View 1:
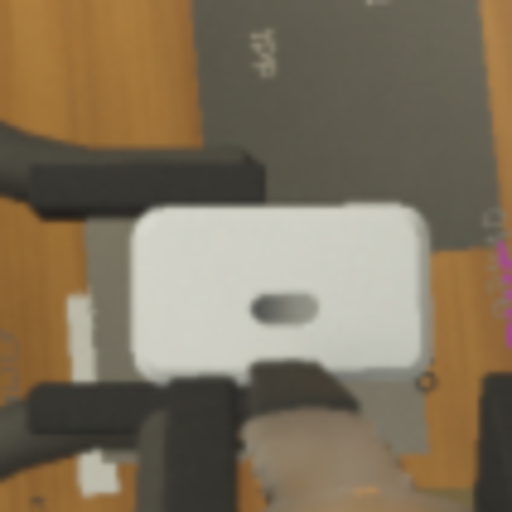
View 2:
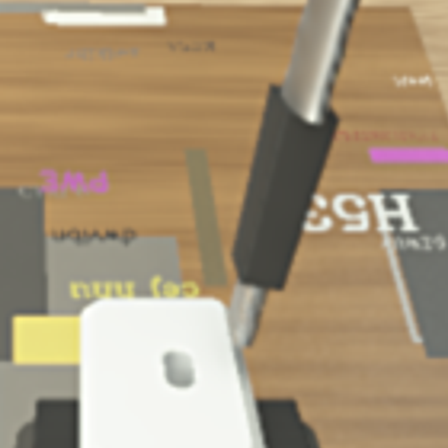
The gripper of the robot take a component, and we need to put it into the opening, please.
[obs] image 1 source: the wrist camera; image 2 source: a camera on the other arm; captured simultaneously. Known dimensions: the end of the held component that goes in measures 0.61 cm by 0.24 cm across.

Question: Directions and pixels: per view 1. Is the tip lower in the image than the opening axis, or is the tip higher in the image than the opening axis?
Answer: lower
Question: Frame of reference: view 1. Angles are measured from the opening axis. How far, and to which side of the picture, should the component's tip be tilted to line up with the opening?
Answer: 4° to the right
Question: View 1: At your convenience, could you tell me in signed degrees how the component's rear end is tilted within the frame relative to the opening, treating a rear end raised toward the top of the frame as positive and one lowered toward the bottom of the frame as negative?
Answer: -11°
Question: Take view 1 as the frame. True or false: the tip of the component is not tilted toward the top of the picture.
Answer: False
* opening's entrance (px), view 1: (285, 309)
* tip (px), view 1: (277, 369)
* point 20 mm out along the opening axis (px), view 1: (293, 305)
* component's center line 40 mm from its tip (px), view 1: (333, 480)
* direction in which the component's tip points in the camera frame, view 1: [-0.04, -0.03, 1.00]
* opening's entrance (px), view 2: (179, 367)
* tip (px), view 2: (239, 332)
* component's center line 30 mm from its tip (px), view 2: (317, 53)
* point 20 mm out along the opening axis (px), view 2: (187, 198)
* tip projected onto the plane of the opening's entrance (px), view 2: (236, 373)
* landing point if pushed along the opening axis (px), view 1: (276, 368)
